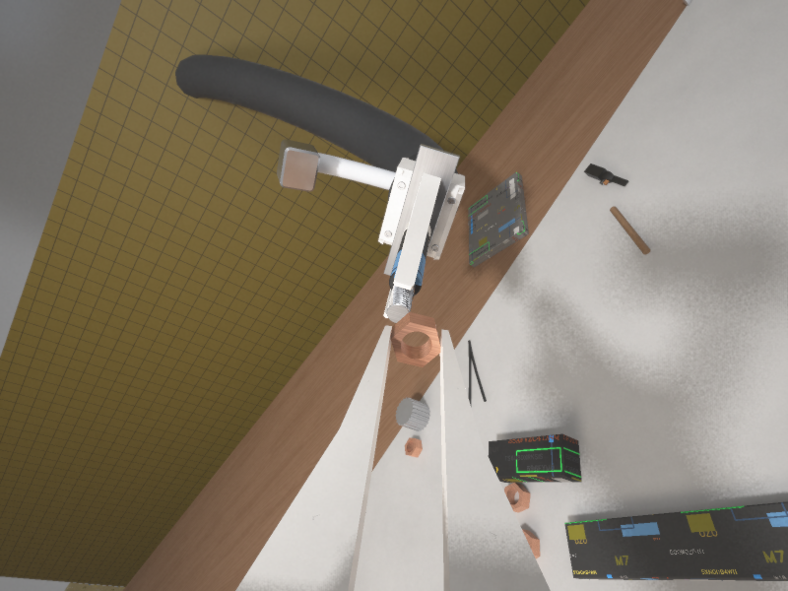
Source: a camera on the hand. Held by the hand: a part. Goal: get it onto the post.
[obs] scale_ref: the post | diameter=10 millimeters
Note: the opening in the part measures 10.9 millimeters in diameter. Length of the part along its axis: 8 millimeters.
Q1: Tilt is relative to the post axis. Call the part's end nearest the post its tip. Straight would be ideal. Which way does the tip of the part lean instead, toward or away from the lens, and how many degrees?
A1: Away from the lens, 9°

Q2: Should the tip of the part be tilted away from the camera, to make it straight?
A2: No

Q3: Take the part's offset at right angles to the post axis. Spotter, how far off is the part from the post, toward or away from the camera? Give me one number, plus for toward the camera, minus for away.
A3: +6.1 mm

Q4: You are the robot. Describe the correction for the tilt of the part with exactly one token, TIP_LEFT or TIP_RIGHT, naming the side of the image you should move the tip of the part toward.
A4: TIP_RIGHT

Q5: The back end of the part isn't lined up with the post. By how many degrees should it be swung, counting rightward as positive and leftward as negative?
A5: -6°

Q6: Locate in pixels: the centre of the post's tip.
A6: [397, 314]

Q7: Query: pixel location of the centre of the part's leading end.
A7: [415, 333]

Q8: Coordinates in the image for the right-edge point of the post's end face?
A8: [409, 316]

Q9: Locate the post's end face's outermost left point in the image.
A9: [386, 311]

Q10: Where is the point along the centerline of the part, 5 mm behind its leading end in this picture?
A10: [415, 340]

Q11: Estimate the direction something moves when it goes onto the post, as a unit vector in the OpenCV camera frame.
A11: [0.14, -0.51, 0.85]

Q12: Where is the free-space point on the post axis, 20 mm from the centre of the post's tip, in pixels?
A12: [390, 343]

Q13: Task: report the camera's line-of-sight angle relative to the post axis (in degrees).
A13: 34

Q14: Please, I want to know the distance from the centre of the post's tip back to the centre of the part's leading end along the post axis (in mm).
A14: 19.2

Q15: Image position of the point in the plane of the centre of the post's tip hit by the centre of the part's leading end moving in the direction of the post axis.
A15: [419, 305]

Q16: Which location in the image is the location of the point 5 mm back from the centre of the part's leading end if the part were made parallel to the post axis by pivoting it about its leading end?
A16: [414, 341]
